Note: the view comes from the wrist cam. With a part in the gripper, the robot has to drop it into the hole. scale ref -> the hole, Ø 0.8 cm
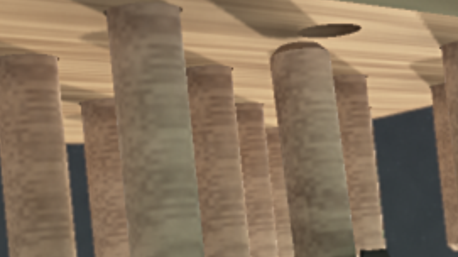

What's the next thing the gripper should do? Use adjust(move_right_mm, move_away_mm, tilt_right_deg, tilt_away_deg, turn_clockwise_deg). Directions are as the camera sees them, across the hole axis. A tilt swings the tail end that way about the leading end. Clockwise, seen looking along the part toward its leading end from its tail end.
adjust(4.0, -1.2, -1, 2, 0)
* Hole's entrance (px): (329, 30)
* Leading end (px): (298, 46)
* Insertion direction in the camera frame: [-0.11, -0.99, 0.03]
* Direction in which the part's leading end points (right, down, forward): [-0.14, -0.99, 0.06]
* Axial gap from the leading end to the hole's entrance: 1.4 mm
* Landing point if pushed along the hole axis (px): (297, 35)
